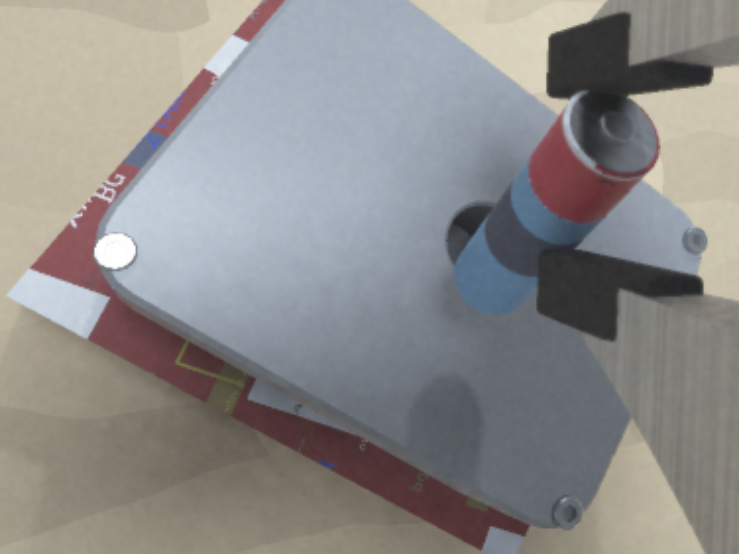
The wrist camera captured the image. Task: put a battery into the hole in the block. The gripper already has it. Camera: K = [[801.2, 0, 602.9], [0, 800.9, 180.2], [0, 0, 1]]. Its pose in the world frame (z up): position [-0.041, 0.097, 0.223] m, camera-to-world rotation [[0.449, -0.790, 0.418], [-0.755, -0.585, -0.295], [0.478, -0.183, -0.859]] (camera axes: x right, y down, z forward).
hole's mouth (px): (484, 241)
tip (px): (491, 278)
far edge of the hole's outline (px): (518, 232)
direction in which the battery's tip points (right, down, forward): [-0.43, 0.49, 0.76]
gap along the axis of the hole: 19.9 mm
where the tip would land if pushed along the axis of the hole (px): (456, 285)
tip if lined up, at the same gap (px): (522, 229)

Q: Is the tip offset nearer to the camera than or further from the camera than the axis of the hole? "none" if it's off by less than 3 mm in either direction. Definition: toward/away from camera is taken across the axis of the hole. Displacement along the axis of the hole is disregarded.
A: nearer

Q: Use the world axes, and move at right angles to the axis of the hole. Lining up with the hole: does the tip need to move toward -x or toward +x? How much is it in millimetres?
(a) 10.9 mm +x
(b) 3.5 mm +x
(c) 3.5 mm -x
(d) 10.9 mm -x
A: a

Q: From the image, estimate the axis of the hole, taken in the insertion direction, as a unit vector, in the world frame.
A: [0.00, 0.00, -1.00]

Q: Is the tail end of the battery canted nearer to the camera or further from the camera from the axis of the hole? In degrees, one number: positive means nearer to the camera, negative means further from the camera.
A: -5

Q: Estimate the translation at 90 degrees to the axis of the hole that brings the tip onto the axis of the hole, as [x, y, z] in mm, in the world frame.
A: [10.9, -0.1, 0.0]

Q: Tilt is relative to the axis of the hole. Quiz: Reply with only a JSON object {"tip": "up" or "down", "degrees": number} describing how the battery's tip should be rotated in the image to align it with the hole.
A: {"tip": "up", "degrees": 18}

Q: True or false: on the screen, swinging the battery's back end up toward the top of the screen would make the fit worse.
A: True

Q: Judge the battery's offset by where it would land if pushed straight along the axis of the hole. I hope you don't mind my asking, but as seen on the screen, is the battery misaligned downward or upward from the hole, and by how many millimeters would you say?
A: Downward, 7.1 mm

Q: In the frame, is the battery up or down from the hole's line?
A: It's down from the line in the frame.
